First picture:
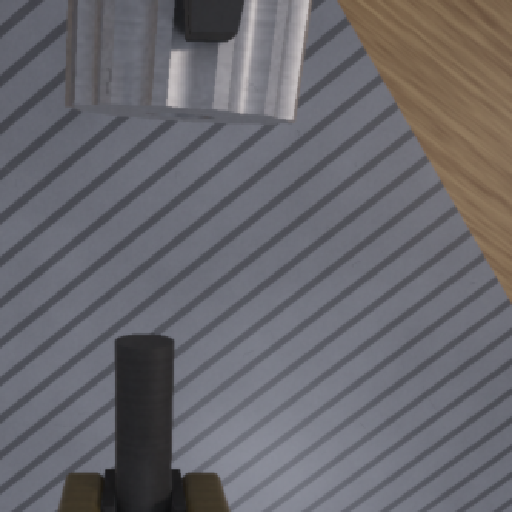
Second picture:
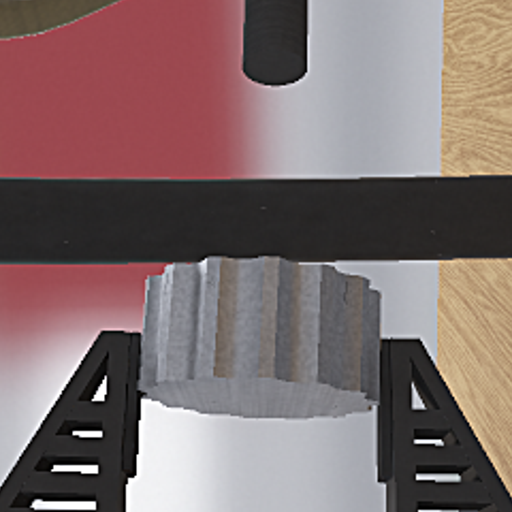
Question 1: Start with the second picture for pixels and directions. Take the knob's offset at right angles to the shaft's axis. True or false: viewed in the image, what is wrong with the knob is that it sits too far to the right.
False
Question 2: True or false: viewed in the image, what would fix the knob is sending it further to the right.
True
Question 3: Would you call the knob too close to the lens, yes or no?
No
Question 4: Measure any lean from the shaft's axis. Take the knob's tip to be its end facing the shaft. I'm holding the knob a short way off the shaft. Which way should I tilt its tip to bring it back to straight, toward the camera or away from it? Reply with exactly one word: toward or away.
away
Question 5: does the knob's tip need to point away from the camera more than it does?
yes
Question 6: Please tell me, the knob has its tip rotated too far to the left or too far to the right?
Too far to the right.
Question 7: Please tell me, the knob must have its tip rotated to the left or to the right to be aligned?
To the left.
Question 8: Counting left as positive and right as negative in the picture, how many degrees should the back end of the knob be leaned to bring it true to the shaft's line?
-2°
